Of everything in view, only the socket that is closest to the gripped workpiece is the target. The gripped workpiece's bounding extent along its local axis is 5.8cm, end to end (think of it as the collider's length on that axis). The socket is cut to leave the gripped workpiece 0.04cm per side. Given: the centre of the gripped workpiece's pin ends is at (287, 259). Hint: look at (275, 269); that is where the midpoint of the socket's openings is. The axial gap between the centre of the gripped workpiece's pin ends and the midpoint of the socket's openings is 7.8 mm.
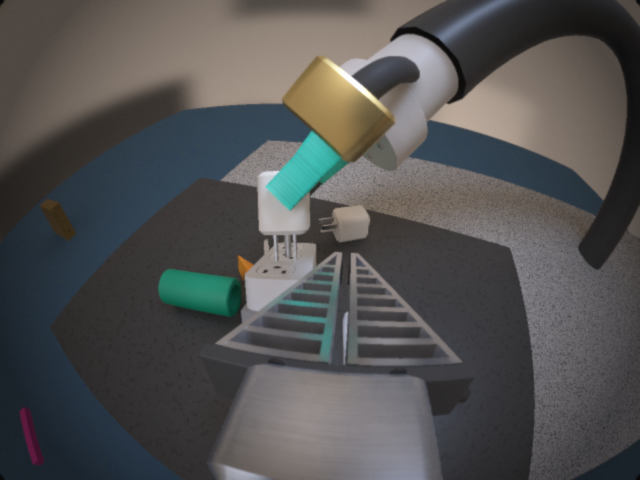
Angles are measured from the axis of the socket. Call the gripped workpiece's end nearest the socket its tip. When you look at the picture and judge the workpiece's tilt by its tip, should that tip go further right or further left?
The tip should go further left.
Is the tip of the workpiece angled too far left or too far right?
Too far right
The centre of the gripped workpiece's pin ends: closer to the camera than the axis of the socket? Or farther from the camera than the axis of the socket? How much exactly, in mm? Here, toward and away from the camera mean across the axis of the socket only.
Unclear from this view: probably between 10.0 mm closer and 1.0 mm farther. A closer look or another angle would help.
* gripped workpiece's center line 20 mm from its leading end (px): (286, 230)
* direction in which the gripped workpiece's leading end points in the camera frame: [0.02, 0.99, 0.15]
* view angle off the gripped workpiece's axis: 77°
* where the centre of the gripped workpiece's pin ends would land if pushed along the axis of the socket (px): (287, 270)
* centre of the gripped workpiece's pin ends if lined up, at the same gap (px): (275, 258)
